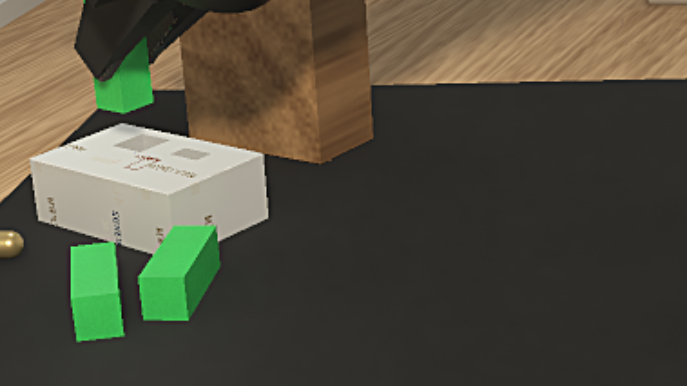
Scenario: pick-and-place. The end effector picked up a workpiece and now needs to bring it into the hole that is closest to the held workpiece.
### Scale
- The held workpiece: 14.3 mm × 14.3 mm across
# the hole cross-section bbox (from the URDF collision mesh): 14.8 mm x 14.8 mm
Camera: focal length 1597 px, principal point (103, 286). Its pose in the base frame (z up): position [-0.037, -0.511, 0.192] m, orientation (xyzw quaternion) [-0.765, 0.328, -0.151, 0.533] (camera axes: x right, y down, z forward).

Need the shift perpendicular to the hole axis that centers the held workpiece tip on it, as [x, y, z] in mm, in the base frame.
[3.4, -2.3, 0.0]
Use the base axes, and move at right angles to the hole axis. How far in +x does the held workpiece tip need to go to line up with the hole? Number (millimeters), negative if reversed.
3.4
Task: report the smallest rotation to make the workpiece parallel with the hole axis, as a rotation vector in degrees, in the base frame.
[0, 0, 0]
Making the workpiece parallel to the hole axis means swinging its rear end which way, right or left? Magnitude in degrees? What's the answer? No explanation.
0°
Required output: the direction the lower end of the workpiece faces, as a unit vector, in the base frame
[0.00, 0.00, -1.00]
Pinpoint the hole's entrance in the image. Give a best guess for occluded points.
(141, 142)
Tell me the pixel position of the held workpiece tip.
(125, 105)
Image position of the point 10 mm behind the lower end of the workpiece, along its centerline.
(121, 77)
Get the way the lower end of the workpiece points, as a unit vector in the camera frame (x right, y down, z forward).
[0.12, 0.91, 0.39]
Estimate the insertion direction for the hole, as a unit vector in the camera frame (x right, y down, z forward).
[0.12, 0.91, 0.39]
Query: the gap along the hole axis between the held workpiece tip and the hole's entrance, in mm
14.8
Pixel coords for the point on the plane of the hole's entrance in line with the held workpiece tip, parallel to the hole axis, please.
(129, 144)
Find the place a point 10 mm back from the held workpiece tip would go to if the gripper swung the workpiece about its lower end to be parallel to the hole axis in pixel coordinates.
(122, 77)
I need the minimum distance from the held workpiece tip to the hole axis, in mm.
4.1
